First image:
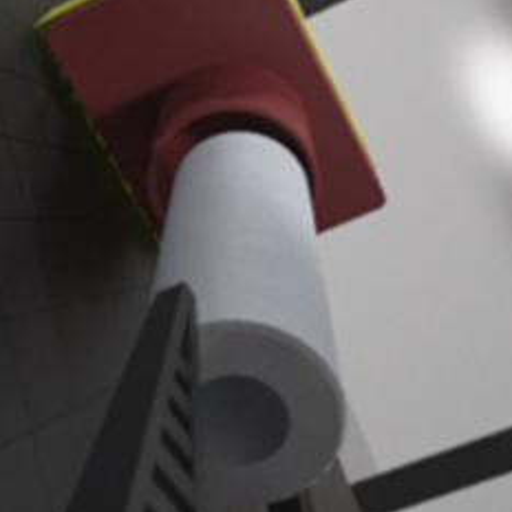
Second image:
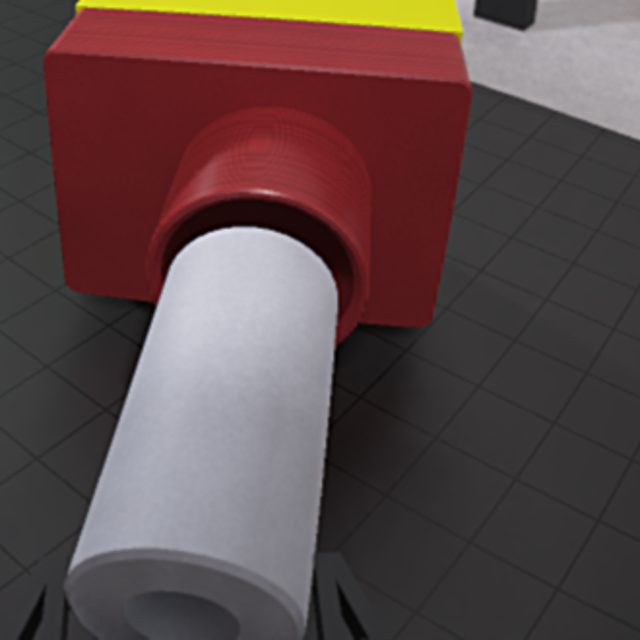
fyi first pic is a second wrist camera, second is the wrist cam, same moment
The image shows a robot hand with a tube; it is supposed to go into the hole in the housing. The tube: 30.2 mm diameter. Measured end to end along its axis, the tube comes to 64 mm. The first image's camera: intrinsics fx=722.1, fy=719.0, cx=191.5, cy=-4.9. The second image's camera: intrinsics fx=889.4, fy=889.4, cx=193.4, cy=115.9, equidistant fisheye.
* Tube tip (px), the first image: (240, 195)
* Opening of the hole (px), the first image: (230, 185)
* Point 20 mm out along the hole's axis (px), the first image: (228, 230)
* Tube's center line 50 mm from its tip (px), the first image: (237, 348)
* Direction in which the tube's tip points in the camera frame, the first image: [0.07, -0.21, 0.97]
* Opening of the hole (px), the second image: (255, 285)
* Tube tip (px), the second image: (251, 298)
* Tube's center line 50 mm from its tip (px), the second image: (202, 531)
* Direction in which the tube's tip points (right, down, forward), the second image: [0.18, -0.46, 0.87]
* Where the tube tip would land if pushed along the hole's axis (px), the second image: (255, 274)
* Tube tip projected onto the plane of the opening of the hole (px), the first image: (240, 181)
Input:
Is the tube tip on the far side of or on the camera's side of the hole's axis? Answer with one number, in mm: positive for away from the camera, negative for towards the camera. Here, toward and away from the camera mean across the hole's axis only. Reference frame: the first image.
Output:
-1.3
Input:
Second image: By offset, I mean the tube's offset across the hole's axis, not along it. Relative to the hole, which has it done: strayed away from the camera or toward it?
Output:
toward
